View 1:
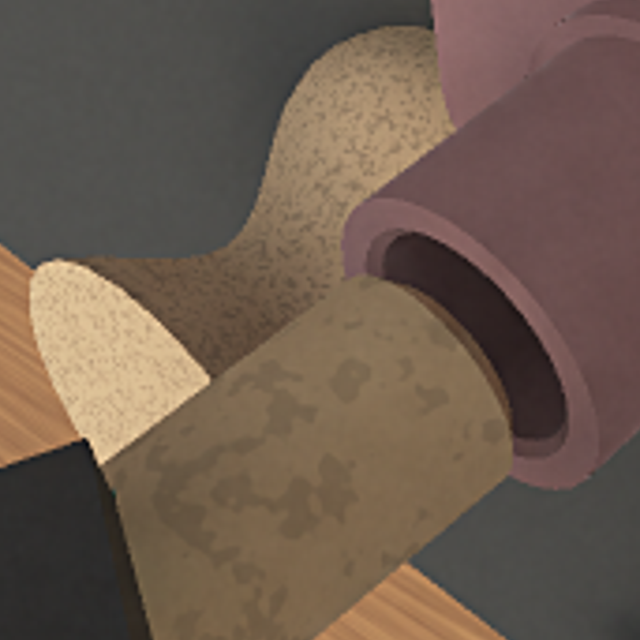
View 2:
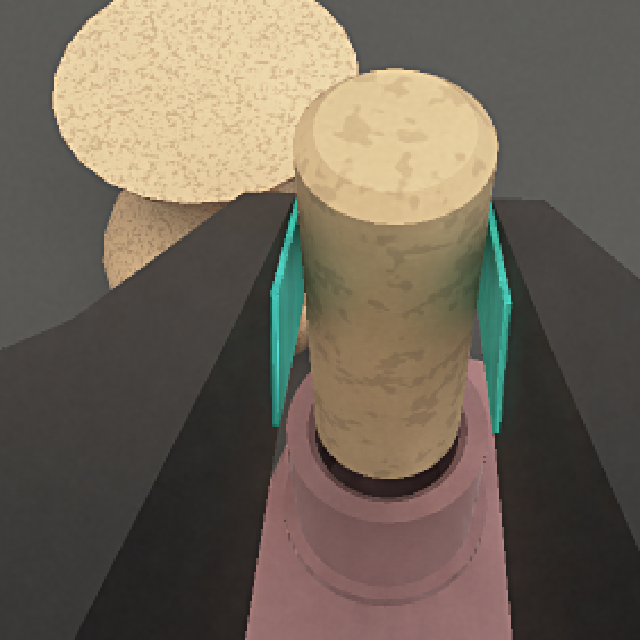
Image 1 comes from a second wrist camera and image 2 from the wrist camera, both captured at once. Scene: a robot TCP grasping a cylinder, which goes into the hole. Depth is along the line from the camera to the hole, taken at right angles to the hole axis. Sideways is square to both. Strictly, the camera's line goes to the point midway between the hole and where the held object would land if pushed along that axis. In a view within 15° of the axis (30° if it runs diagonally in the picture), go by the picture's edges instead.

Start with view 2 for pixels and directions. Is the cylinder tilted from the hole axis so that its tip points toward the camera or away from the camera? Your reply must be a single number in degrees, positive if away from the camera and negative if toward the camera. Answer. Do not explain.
-2
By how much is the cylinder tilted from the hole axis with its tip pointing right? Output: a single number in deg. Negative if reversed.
0
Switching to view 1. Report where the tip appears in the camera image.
(441, 364)
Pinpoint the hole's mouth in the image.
(462, 343)
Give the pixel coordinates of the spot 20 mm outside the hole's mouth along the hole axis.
(282, 494)
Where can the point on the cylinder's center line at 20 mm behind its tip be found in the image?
(252, 514)
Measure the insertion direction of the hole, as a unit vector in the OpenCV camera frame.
[0.77, -0.46, 0.44]
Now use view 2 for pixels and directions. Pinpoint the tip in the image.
(387, 420)
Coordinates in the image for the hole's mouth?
(387, 427)
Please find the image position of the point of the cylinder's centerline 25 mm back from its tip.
(390, 316)
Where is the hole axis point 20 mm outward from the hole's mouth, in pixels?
(389, 354)
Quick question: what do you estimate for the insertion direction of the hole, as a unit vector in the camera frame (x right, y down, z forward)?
[0.02, 0.50, 0.87]
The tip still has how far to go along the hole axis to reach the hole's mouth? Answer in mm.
2.7 mm
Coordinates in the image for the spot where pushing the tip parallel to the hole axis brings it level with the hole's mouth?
(386, 429)
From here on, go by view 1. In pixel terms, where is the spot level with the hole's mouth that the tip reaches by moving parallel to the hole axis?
(464, 344)
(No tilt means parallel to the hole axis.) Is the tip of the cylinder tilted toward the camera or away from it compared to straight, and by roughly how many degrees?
Toward the camera, 2°
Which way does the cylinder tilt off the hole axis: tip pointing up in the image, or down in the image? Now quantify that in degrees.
1° down
